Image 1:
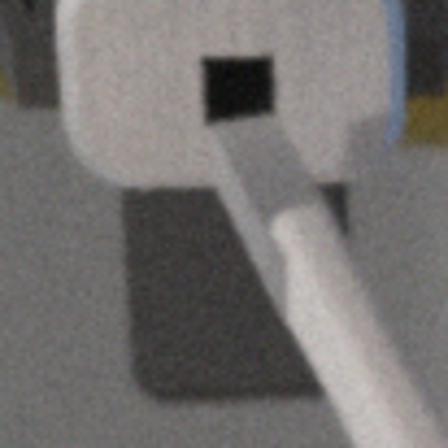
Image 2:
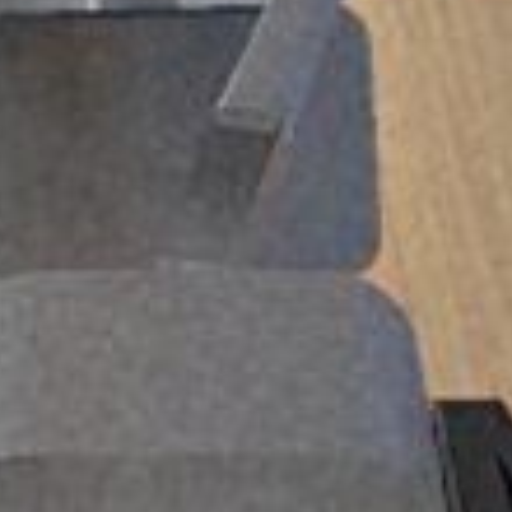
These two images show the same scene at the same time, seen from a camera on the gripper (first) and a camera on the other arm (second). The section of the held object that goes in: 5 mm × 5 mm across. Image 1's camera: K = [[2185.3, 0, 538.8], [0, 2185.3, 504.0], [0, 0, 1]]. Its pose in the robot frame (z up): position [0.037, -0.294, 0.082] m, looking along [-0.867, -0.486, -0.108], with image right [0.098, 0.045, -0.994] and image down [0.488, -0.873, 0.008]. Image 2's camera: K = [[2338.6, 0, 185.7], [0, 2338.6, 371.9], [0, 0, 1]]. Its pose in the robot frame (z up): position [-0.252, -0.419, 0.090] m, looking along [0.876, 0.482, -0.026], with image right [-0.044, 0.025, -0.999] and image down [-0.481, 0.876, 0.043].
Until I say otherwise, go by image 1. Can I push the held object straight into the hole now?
Not yet. Swing the held object's rear end 13.8 degrees to the left and 12.8 degrees nearer to the camera, pivoting on its tip. Then guide it straight in.
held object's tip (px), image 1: (243, 146)
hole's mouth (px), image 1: (239, 91)
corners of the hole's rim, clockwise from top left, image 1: (202, 58), (273, 56), (275, 123), (205, 125)
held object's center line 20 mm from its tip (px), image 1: (325, 300)
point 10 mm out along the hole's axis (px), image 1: (242, 134)
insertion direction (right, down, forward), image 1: [-0.14, -0.49, 0.86]
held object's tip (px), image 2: (191, 289)
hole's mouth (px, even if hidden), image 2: (191, 386)
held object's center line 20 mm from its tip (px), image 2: (260, 115)
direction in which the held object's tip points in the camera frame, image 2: [-0.24, 0.64, -0.73]
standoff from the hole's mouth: 12.9 mm
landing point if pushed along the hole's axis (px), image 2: (192, 387)
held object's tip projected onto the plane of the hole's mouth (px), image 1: (239, 90)

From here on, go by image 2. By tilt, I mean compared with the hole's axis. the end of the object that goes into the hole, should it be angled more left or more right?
right

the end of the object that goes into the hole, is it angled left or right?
left
